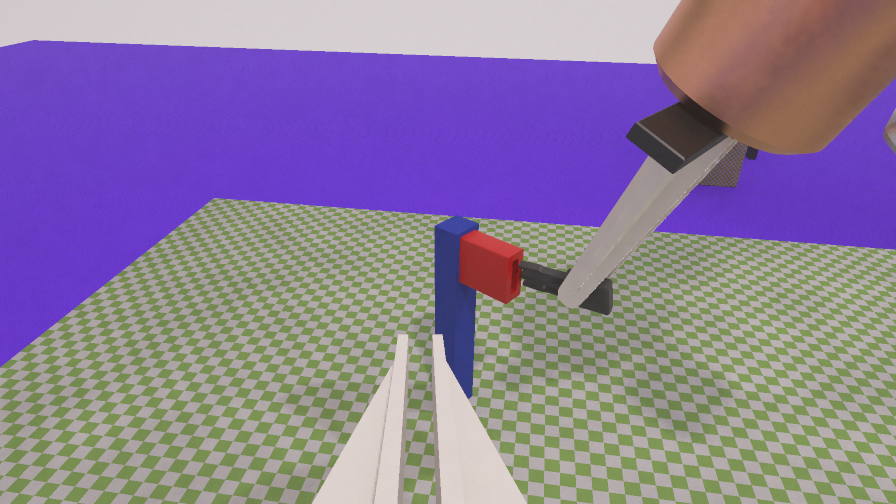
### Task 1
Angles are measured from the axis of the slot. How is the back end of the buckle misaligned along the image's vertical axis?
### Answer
Tilted up
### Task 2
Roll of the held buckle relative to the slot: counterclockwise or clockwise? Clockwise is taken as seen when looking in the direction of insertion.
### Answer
counterclockwise
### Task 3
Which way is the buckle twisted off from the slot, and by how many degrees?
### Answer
Counterclockwise, 25°
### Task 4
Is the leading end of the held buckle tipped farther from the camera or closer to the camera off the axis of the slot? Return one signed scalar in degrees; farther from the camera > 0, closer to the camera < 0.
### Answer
-8
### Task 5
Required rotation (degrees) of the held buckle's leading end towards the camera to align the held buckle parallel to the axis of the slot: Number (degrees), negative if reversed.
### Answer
-8
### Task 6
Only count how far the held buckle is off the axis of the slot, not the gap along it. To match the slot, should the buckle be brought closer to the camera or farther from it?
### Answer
Closer
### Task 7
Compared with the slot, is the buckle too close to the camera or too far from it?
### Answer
Too far
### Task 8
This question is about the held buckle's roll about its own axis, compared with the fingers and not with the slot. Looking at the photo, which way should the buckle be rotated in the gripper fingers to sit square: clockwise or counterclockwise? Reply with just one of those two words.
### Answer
clockwise
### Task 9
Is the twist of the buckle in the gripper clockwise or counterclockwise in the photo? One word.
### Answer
counterclockwise
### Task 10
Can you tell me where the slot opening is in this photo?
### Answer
(514, 276)
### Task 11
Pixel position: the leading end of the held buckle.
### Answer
(522, 273)
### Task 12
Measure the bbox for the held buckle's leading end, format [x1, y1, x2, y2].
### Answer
[518, 259, 525, 285]
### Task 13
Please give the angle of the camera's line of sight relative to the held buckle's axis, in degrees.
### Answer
70°
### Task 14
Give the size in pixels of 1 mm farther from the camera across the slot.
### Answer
1.0
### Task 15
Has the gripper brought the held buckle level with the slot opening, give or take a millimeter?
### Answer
yes
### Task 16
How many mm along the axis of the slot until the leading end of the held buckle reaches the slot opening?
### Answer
0.9 mm
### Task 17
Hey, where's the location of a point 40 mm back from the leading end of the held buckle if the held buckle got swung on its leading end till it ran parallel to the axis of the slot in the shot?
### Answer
(593, 303)
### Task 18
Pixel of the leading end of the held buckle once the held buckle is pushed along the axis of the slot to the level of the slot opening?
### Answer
(520, 272)
